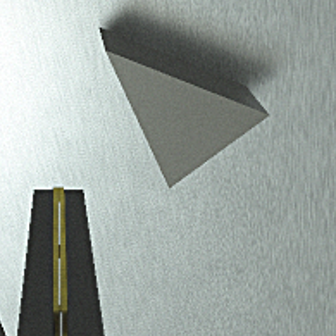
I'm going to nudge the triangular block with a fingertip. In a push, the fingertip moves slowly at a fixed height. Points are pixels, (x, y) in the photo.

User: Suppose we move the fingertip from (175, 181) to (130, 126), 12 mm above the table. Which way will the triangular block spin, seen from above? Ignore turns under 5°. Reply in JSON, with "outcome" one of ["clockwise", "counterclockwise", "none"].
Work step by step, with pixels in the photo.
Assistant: In the photo, it goes mostly up.
The center of mass is at (174, 105). Projected to the push's height, it's at (173, 101).
The push's line passes left of the center of mass.
Pushing up, left of the center of mass, turns it clockwise.
Answer: {"outcome": "clockwise"}
